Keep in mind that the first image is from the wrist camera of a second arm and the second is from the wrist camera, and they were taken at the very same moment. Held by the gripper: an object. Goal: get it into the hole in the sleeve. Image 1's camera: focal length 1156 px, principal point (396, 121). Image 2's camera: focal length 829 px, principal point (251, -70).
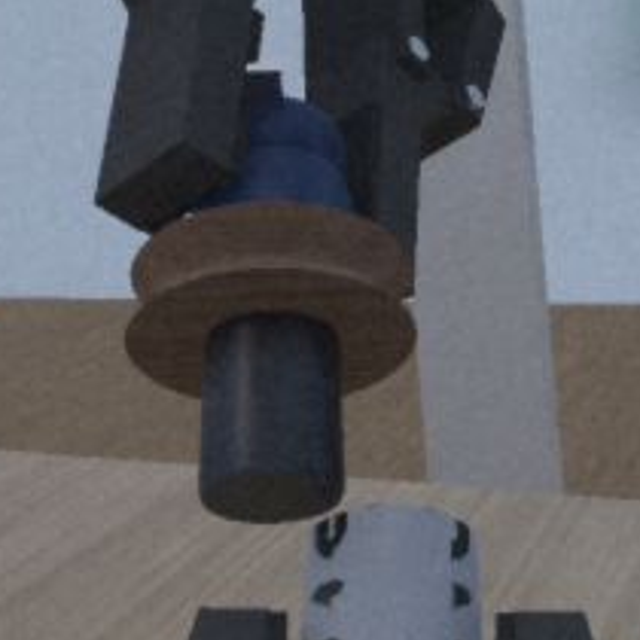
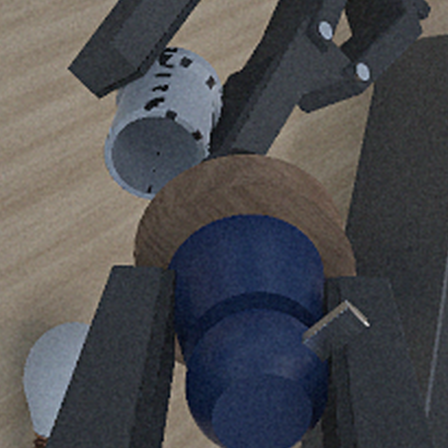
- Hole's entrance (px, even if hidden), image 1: (392, 541)
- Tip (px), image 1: (272, 499)
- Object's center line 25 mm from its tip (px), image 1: (272, 310)
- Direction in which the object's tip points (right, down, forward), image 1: [0.06, 0.78, -0.62]
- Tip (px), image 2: (231, 184)
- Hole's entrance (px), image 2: (155, 156)
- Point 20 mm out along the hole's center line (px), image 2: (140, 216)
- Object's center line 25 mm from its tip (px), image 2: (242, 266)
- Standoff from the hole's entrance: 1.4 mm
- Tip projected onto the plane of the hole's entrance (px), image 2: (232, 180)
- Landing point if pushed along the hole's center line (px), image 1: (271, 510)

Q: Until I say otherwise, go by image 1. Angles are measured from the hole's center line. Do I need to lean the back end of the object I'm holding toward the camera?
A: No.

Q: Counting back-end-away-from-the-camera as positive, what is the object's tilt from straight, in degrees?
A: -5 degrees

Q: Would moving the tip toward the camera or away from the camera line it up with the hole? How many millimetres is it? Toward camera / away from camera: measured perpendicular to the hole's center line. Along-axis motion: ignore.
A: Away, 7.2 mm

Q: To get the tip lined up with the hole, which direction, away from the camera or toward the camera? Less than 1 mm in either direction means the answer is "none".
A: Away

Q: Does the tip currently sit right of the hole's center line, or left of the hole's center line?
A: Left

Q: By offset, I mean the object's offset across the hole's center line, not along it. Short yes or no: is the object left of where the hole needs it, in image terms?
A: Yes

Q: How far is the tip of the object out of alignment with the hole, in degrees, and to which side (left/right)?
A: 4 degrees, right

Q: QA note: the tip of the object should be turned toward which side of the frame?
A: Left

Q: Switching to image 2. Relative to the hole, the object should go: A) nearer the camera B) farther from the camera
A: A

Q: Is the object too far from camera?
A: Yes
